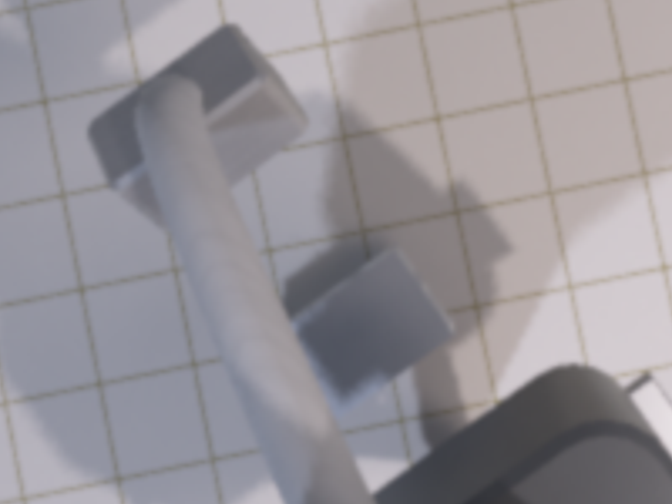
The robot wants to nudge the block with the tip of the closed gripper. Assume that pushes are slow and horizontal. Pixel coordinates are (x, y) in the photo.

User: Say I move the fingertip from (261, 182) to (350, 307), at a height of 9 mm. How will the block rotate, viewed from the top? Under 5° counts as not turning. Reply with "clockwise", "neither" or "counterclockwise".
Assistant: neither
